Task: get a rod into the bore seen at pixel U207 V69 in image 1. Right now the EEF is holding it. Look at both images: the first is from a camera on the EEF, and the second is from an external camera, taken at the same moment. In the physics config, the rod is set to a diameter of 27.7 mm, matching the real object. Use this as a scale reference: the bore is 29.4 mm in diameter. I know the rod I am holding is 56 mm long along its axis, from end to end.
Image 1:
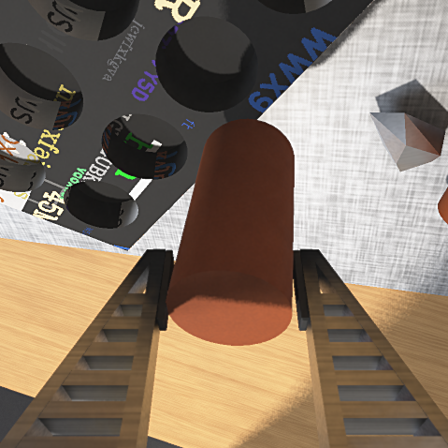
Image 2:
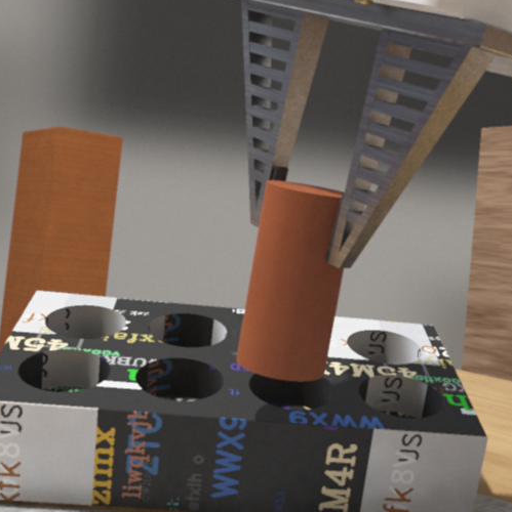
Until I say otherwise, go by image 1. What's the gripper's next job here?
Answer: Swing the rod's back end 6° to the right and 9° away from the viewer, pivoting on its tip. Move the rod 12.3 mm to the left and 17.5 mm toward the viewer. Then push it straight in.
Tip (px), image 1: [248, 161]
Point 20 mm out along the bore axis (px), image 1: [204, 115]
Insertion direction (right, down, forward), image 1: [0.00, -0.86, 0.51]
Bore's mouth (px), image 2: [291, 387]
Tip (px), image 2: [280, 365]
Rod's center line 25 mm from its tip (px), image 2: [294, 287]
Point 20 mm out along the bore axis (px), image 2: [299, 333]
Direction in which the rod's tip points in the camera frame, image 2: [-0.17, 0.98, 0.10]
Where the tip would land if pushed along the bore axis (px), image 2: [274, 417]
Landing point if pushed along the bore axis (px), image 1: [247, 120]

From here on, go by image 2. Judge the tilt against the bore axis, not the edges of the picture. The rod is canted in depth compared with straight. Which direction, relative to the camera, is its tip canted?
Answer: Toward the camera

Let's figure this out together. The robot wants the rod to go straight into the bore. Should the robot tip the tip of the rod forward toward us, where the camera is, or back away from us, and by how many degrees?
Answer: Back away from us, 10 degrees.

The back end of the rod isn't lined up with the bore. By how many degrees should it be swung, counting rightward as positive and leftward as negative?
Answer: -3°

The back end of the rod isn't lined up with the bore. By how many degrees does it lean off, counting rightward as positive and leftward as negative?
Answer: +3°
